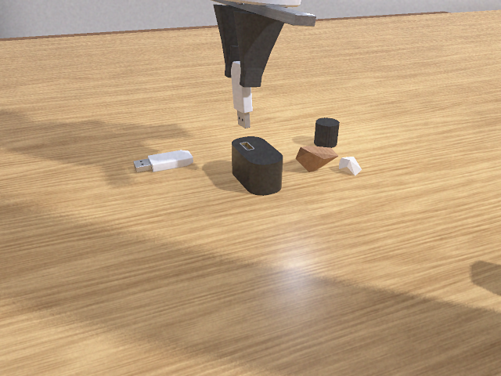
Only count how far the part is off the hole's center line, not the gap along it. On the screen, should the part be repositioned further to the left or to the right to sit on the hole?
It should be repositioned further to the right.

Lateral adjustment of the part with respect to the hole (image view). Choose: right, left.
Right

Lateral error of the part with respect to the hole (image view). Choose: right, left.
Left

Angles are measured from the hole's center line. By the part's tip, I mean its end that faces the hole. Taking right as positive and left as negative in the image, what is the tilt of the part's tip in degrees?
3.9°

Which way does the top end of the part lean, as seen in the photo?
Left

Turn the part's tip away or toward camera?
away

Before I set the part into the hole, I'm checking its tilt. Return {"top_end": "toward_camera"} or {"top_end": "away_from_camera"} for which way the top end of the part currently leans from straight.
{"top_end": "away_from_camera"}

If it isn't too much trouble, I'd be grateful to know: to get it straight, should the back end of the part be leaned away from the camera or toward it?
Toward
